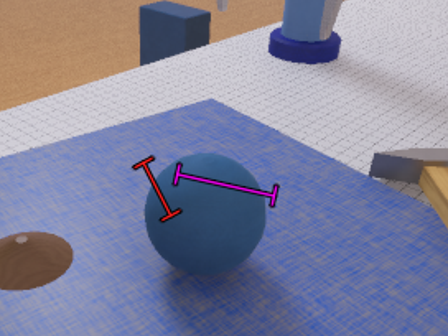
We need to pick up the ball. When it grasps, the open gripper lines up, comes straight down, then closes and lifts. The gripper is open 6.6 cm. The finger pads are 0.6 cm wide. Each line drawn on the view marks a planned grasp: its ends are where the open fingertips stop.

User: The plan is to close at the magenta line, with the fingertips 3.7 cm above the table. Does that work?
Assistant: No
